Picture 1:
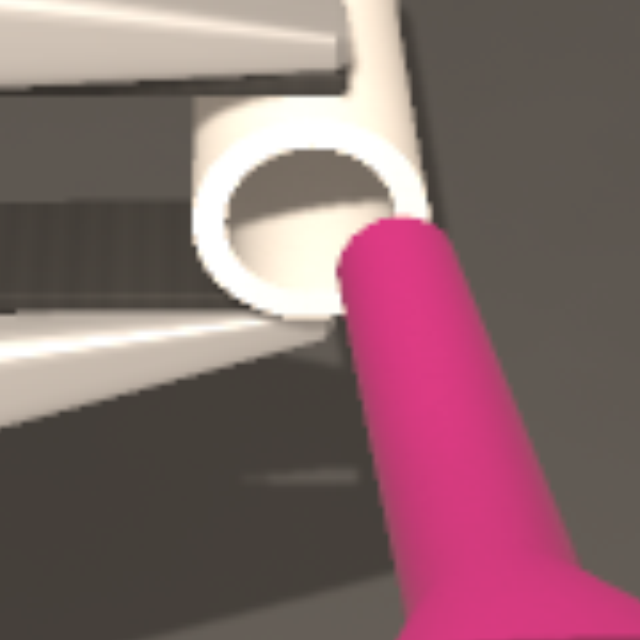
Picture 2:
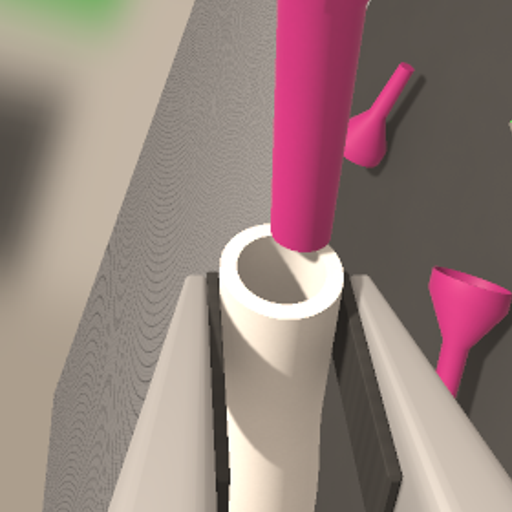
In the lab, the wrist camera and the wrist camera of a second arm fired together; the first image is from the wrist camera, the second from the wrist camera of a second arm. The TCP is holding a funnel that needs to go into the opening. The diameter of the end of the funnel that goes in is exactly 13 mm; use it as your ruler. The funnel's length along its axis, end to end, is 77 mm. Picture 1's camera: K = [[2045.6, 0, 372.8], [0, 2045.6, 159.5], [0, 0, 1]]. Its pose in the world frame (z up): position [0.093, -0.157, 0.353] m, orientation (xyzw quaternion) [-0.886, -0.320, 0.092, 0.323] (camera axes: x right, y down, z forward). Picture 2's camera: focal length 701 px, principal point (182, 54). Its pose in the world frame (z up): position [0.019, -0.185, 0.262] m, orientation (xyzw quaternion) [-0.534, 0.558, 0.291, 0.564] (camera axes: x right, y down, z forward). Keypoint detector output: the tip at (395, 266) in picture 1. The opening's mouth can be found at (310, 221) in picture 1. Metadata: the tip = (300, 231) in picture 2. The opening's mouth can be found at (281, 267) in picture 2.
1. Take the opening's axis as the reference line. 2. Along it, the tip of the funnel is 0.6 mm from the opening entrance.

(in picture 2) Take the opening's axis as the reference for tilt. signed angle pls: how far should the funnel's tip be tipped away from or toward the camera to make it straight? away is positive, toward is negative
+5°
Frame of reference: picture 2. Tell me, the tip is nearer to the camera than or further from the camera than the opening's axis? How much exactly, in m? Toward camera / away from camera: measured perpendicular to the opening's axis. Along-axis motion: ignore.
0.0082 m further
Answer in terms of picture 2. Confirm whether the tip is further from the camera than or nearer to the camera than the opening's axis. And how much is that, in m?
0.0082 m further
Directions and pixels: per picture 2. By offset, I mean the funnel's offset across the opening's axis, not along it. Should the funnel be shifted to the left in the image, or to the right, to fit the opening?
It should be shifted to the left.
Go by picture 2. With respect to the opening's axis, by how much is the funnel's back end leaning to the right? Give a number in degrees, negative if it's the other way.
-1
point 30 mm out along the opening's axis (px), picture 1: (326, 444)
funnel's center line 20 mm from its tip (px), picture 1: (438, 409)
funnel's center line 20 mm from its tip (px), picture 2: (309, 133)
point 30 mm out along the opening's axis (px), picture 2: (296, 120)
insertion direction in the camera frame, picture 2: [0.00, 0.86, 0.52]
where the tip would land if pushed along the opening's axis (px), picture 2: (300, 234)
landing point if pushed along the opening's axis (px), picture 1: (395, 262)
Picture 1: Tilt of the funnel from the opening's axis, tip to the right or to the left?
left
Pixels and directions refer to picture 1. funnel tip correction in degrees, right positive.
5
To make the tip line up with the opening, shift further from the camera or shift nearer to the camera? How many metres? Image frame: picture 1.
0.0051 m nearer
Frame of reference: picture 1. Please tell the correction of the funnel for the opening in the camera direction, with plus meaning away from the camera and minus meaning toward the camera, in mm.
-5.1 mm
